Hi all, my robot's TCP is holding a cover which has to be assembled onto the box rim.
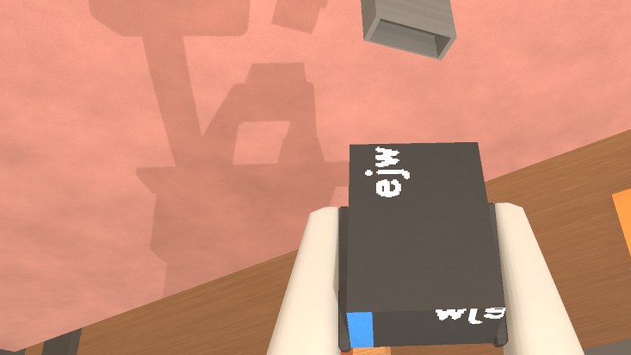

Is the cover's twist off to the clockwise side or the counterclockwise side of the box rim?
counterclockwise
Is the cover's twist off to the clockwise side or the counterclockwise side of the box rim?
counterclockwise
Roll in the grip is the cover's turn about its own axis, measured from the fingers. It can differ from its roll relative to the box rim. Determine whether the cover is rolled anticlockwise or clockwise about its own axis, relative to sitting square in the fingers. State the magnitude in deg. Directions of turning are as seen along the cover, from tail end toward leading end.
0°
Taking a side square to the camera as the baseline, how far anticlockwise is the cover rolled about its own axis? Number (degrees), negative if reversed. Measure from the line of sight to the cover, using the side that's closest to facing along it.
-4
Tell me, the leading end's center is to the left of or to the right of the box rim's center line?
Left
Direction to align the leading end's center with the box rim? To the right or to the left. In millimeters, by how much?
2 mm right
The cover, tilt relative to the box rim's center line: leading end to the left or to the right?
Right
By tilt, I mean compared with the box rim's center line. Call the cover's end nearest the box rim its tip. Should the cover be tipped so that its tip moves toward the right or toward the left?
Its tip should move toward the left.
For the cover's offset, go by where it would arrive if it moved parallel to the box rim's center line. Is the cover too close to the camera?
No.
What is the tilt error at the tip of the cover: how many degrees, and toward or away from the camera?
8° away from the camera
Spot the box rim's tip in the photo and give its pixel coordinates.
(410, 39)
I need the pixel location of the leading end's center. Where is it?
(412, 164)
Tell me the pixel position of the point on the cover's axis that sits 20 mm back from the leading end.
(419, 254)
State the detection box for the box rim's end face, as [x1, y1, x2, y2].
[363, 15, 456, 60]
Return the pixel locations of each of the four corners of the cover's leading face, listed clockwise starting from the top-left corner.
(349, 143), (477, 140), (470, 183), (352, 186)
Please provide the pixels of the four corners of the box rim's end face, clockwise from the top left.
(376, 15), (456, 37), (441, 60), (363, 40)
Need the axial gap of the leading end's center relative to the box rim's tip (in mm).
28
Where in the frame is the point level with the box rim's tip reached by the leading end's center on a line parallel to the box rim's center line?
(400, 55)
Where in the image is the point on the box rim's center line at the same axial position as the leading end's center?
(424, 149)
